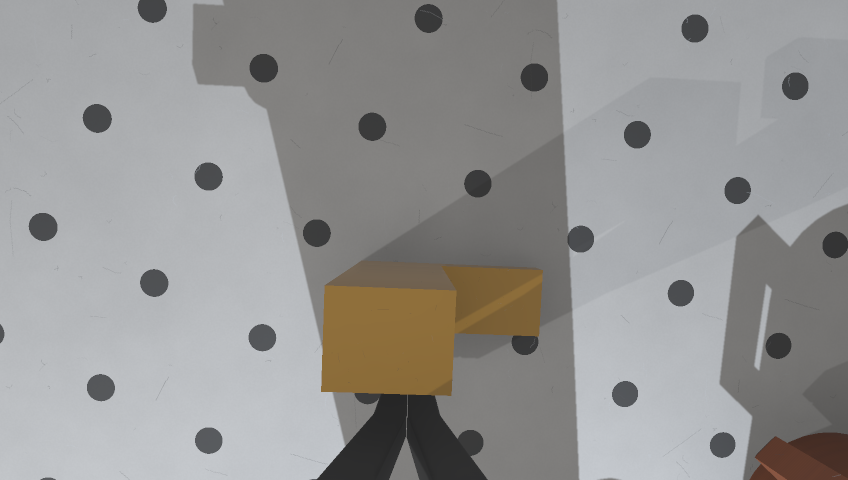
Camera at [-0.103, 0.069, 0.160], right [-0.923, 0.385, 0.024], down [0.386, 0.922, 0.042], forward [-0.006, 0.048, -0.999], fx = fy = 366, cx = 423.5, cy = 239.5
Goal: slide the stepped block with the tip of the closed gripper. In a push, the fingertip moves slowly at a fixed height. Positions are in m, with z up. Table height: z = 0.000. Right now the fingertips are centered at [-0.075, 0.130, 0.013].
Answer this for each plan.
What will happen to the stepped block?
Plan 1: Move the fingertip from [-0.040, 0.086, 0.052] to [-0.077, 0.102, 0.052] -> It slides, and turns counterclockwise by about 15° (seen from above).
